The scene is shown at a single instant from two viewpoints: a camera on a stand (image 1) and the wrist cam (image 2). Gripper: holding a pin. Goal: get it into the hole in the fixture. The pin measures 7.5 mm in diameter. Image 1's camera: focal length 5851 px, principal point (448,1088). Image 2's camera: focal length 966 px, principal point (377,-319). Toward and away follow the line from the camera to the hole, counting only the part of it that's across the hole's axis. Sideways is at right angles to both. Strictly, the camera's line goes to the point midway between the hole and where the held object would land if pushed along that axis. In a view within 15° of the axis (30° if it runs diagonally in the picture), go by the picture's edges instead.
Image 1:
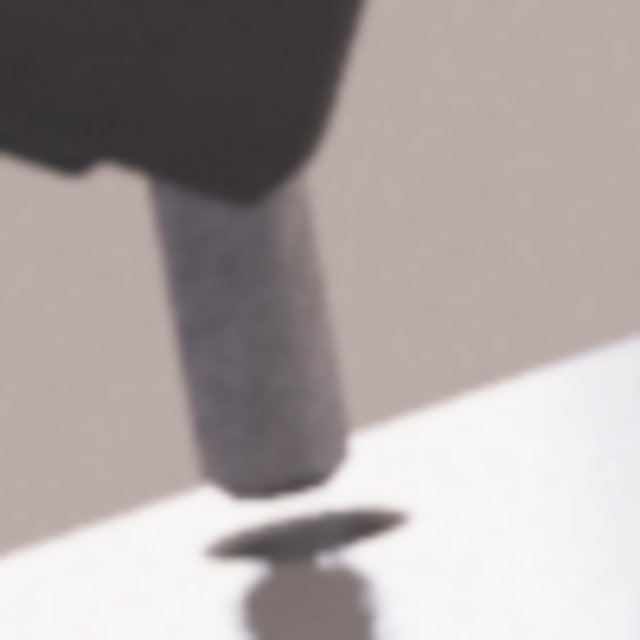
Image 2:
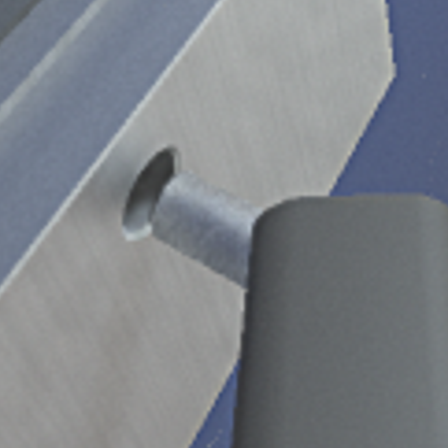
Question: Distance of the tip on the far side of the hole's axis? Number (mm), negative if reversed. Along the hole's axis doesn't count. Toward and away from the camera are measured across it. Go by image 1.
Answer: 0.4

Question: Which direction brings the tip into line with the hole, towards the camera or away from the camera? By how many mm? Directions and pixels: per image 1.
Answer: 0.4 mm towards

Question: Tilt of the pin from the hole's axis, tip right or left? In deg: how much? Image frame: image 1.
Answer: 0°

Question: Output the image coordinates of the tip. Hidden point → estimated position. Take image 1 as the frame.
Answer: (281,490)

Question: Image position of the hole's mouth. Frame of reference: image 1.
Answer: (306,534)

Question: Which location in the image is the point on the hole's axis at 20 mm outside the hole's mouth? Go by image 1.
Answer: (231,121)

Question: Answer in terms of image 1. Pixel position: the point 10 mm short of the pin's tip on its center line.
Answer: (245,286)

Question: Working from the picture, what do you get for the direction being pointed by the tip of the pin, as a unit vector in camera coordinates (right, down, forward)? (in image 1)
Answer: [0.16, 0.93, 0.33]

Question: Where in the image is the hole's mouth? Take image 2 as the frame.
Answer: (153,193)

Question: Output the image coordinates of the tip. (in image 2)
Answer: (165,200)

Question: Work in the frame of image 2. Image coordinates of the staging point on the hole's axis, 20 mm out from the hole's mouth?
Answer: (297,269)

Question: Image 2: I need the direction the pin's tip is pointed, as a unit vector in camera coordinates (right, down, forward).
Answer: [-0.88, -0.20, 0.43]

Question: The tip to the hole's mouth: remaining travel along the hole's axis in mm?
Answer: 2.2 mm

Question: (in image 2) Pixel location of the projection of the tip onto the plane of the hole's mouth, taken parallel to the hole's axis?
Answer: (150,192)

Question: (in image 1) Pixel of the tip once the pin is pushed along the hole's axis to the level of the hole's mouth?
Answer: (289,535)

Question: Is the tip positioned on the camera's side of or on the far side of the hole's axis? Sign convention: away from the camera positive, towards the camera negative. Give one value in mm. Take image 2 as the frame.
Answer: -0.9

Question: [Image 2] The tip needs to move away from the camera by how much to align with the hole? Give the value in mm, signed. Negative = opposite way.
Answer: 0.9
